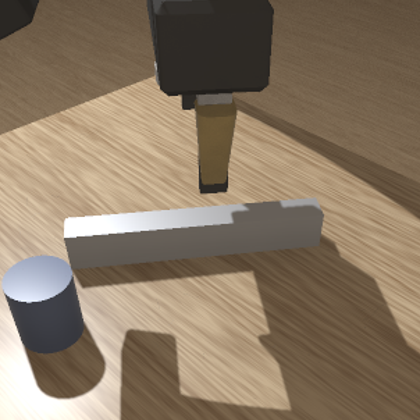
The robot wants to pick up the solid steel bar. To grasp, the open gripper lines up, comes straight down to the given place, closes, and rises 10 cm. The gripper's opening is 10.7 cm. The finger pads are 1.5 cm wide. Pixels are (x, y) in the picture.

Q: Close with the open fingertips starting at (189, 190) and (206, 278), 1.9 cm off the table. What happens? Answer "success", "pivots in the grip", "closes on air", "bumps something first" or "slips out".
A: success
